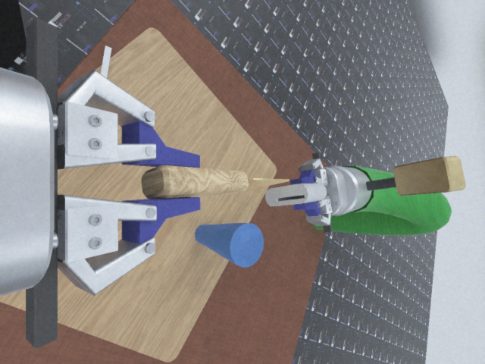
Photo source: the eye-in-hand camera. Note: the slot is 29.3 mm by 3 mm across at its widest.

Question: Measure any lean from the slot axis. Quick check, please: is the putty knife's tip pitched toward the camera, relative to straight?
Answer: No
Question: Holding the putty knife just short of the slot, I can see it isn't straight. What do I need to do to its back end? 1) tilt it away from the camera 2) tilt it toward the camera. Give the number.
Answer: 1
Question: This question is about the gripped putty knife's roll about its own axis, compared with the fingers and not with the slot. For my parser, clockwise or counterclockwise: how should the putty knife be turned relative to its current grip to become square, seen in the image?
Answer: clockwise
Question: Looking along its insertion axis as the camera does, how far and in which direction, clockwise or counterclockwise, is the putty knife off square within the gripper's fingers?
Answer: It's 11° counterclockwise off square in the fingers.
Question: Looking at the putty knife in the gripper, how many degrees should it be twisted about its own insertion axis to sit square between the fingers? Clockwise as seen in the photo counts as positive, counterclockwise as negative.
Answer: 11°
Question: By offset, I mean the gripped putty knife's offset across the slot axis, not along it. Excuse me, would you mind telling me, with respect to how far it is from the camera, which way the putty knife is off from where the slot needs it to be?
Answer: Too far from the camera
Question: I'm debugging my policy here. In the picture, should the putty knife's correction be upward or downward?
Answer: Downward
